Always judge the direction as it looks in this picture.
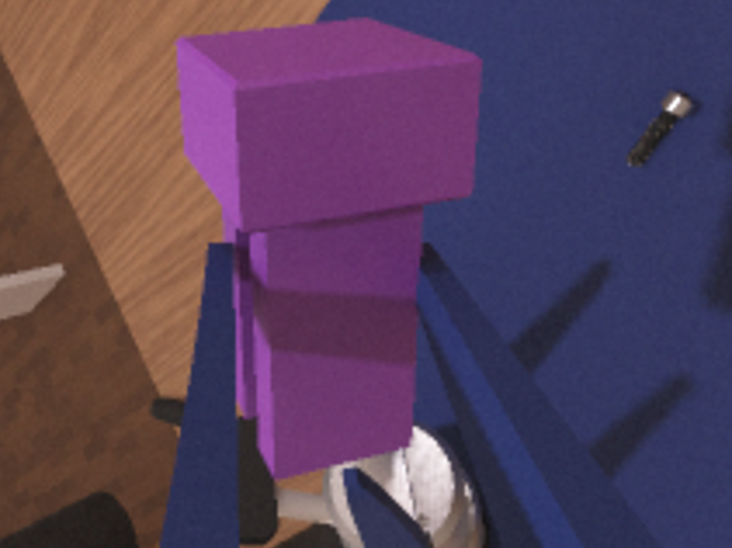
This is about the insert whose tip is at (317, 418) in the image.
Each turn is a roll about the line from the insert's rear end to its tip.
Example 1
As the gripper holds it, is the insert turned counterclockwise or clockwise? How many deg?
16 degrees counterclockwise
